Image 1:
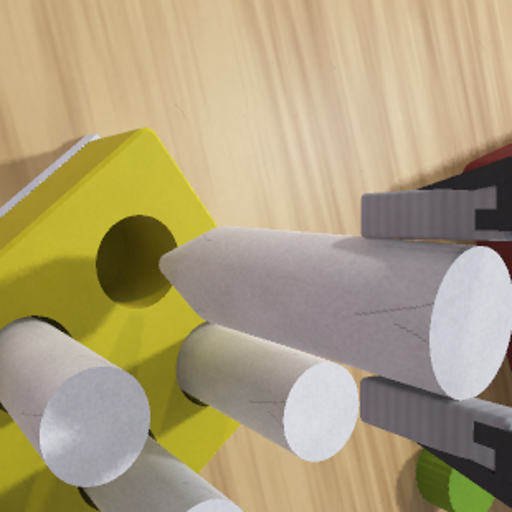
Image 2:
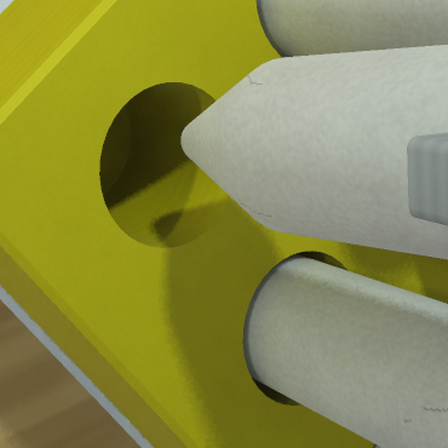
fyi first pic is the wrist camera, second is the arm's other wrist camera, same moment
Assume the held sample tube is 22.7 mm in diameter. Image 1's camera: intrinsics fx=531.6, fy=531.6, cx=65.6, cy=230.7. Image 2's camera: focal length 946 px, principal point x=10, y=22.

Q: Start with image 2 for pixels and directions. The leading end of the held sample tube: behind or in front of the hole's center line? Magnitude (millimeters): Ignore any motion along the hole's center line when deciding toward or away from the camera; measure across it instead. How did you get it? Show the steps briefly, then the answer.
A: Image 2: tip at x=196, y=140, hole at x=171, y=164
Image 1: tip at x=167, y=264, hole at x=138, y=262
Let g be the gap along the axis, d the offset away from image 2's camera, and s the offset downward in image 2
s ≈ -4.4 mm
In image 2 it looks 2.8 mm out along the axis: 0.59 g + 0.81 d + 0.02 s = 2.8
In image 1 it looks -1.1 mm across the axis (down is positive): 1.0 d - 0.08 s = -1.1
Solving: g = 6.9 mm, d = -1.5 mm
Answer: 1.5 mm in front
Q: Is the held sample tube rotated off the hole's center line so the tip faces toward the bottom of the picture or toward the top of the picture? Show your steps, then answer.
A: Tip at x=196, y=140
30 mm back along its center line: x=348, y=146
If it were straight, that would be at x=347, y=171
The difference has a component of 24.5 px toward the top of the picture
At about 8.33 px/mm, that's 24.5 / 8.33 = 2.9 mm
Its rear end leans asin(2.9 / 30) = 6° that way, so its tip points toward the bottom of the picture
Answer: Down
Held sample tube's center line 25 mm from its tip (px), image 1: x=238, y=277
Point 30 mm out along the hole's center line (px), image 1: x=206, y=276
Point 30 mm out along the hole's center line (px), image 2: x=308, y=199
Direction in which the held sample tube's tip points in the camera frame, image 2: [-0.43, 0.09, 0.90]
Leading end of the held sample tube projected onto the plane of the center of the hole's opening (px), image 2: x=169, y=135
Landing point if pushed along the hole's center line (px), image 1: x=153, y=261
